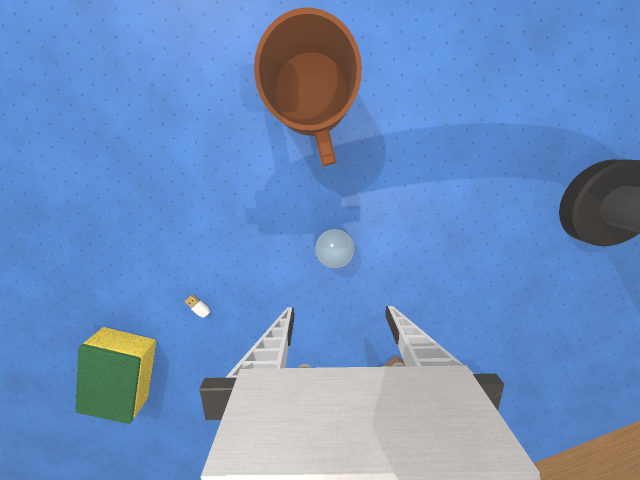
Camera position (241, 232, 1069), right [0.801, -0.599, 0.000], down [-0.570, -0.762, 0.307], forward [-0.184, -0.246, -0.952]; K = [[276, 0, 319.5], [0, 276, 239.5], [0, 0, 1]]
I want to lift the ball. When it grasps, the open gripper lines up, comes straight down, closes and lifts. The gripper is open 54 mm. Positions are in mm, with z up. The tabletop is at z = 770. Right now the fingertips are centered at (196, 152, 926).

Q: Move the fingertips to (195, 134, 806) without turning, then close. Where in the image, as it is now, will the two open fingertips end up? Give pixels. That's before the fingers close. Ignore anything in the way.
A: (314, 259) and (367, 258)

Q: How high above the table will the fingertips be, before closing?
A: 36 mm

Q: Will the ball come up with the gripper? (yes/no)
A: no

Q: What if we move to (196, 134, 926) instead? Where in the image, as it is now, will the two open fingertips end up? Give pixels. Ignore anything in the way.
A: (312, 333) and (401, 331)

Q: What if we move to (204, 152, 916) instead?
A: (305, 296) and (392, 295)

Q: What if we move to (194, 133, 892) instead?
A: (312, 306) and (386, 305)

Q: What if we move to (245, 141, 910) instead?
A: (369, 269) and (455, 267)

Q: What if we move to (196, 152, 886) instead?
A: (299, 281) and (373, 280)

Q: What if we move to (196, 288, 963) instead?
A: (41, 97) and (196, 94)

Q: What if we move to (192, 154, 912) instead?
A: (288, 301) and (372, 299)

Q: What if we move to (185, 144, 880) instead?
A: (294, 294) and (365, 292)
